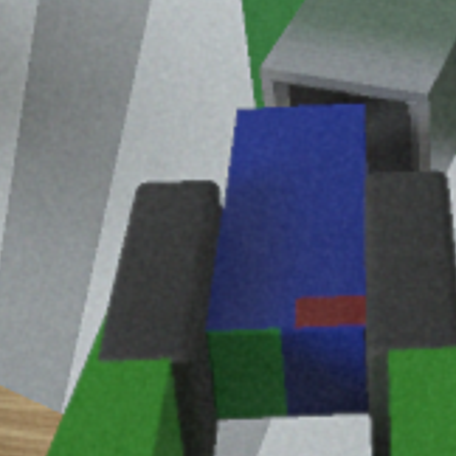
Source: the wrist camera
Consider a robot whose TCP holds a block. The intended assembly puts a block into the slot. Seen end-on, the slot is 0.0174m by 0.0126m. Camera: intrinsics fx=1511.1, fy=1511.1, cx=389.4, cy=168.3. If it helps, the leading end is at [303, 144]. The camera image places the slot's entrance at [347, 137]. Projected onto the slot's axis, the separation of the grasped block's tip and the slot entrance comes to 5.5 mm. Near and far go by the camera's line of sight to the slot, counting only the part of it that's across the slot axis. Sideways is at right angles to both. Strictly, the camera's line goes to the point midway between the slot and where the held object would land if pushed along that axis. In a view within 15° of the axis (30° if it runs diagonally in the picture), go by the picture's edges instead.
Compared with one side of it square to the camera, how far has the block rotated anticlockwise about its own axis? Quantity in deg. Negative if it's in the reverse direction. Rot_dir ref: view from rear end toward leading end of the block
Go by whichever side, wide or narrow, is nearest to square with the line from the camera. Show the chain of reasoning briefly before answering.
Across its leading end, its midline runs from [240, 146] to [365, 141]
Square to the camera, that would run from [240, 140] to [365, 147]
So it's rolled about 6° anticlockwise
=> +6
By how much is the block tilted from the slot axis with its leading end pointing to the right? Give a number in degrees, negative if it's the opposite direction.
-13
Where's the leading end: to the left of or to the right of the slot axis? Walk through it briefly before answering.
Leading end at [303, 144], slot at [347, 137]
Gap along the axis ≈ 5.5 mm
Pushed straight in, it lands at [317, 119]
Its miss has a component of 34.2 px to the left
Scale that way ≈ 7.37 px/mm
Offset = 34.2 / 7.37 = 4.6 mm
=> left
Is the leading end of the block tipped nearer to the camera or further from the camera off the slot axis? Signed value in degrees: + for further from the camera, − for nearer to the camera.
+17
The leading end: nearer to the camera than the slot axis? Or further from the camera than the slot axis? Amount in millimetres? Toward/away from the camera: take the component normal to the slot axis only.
0.0 mm
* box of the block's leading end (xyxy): [237, 102, 367, 184]
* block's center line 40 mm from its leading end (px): [292, 321]
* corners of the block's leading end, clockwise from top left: [237, 107], [363, 102], [367, 179], [244, 184]
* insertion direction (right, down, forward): [0.31, -0.61, 0.73]
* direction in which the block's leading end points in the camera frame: [-0.02, -0.50, 0.86]
